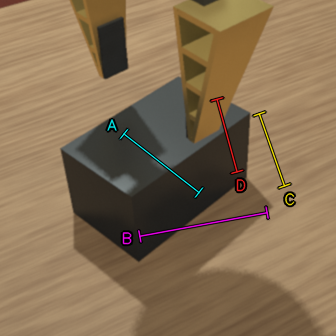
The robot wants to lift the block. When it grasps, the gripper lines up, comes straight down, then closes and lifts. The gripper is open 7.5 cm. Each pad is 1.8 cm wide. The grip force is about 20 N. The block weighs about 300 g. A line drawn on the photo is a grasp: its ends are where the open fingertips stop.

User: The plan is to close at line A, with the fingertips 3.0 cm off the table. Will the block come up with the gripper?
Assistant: Yes
